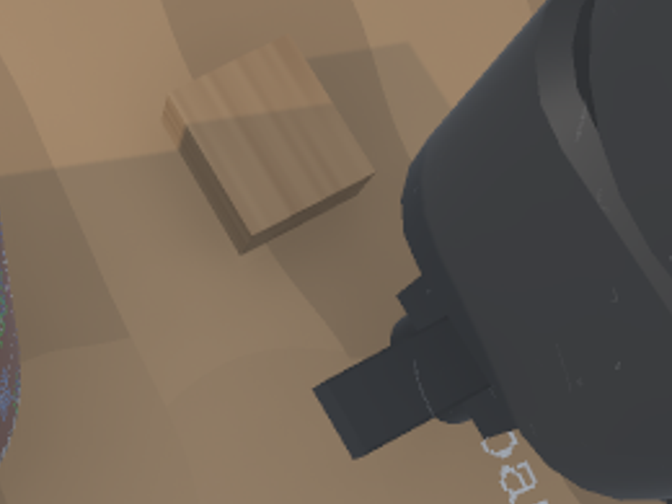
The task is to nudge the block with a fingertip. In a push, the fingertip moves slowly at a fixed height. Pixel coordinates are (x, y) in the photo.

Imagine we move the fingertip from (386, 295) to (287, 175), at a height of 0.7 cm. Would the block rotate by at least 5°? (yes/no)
no
